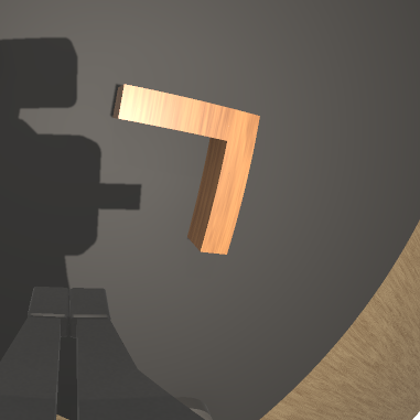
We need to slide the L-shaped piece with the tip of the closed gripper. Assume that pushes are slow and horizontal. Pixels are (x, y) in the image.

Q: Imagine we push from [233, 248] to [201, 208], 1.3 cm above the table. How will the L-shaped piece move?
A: It slides, and turns clockwise by about 25° (seen from above).
